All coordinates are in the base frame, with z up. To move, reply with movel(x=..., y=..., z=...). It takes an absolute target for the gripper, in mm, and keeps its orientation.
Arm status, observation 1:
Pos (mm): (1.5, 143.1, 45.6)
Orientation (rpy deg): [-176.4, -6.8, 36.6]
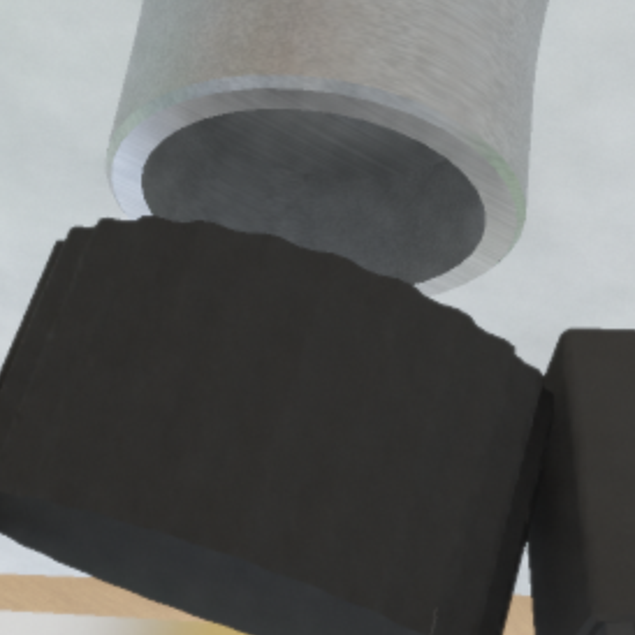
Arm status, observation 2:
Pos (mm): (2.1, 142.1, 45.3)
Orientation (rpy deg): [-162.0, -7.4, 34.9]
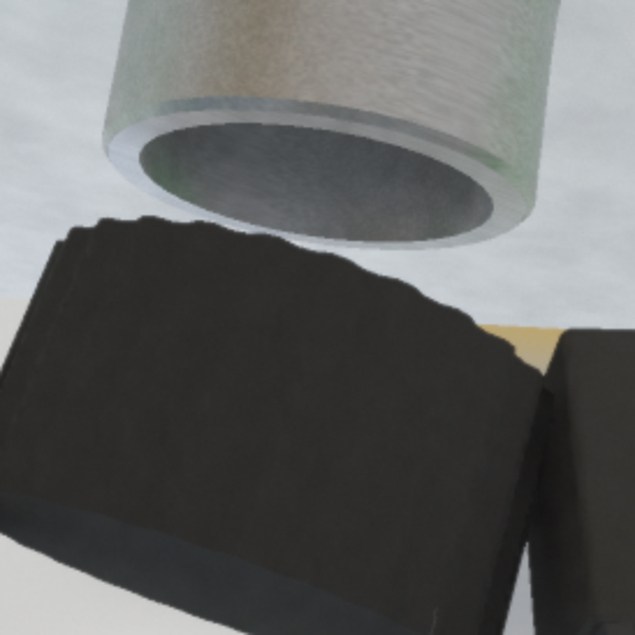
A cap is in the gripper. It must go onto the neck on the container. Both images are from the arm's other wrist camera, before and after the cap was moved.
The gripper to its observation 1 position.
movel(x=1.5, y=143.1, z=45.6)
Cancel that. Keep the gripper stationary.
movel(x=2.1, y=142.1, z=45.3)
